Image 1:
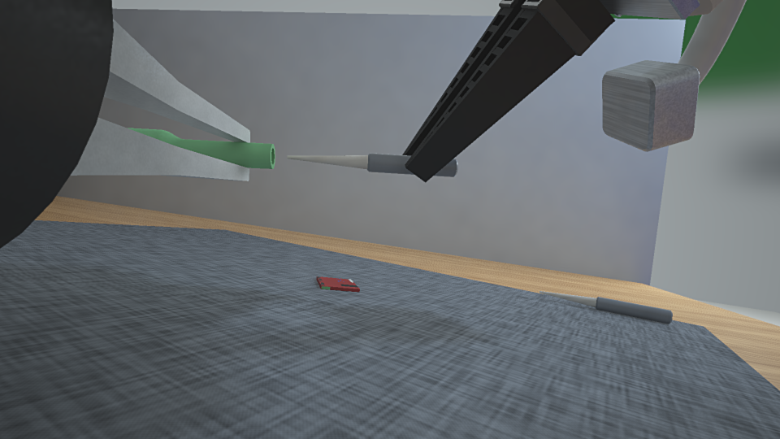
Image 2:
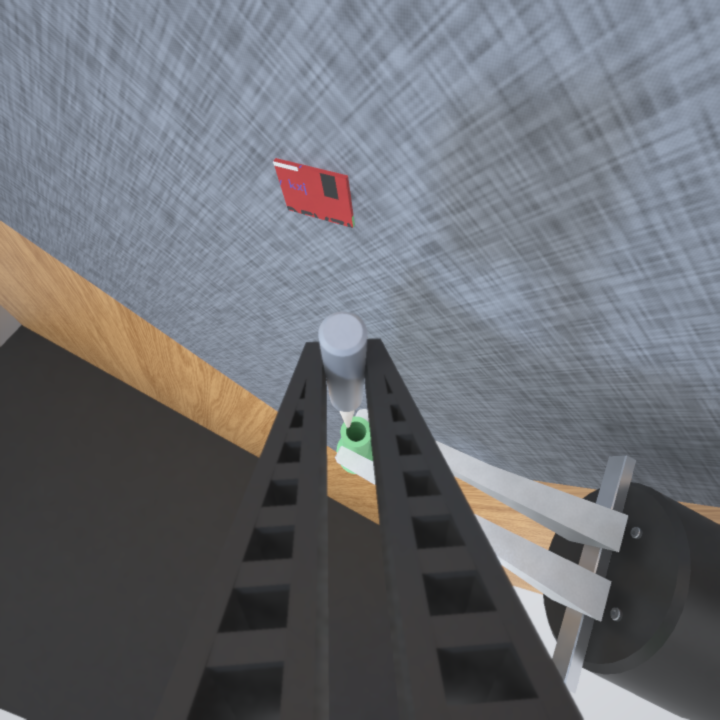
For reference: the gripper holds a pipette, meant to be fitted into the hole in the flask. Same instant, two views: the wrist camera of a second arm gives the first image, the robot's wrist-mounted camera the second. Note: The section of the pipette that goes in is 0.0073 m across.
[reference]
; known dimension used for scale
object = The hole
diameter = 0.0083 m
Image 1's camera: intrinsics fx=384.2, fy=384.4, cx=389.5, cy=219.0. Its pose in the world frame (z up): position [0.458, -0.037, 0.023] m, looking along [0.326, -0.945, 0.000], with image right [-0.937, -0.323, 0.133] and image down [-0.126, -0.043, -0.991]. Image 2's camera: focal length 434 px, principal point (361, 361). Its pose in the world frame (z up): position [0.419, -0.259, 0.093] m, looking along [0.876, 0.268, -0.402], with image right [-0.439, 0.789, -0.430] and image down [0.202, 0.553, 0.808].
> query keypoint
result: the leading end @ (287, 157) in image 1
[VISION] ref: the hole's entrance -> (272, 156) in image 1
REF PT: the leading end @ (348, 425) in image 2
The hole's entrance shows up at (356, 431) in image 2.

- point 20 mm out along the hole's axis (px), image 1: (313, 158)
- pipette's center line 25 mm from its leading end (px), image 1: (336, 160)
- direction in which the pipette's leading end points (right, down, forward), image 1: [-0.99, -0.05, -0.11]
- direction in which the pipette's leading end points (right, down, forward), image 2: [-0.02, 0.35, 0.94]
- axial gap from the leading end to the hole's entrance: 6.6 mm
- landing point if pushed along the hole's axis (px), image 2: (348, 428)
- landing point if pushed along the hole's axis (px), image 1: (274, 156)
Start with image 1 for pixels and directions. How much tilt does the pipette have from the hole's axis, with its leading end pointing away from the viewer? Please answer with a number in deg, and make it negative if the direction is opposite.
0
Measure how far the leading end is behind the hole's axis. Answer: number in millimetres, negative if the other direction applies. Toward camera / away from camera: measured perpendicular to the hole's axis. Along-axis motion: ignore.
3.3
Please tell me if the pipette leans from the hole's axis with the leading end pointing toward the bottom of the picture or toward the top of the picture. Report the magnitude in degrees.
1 degree up
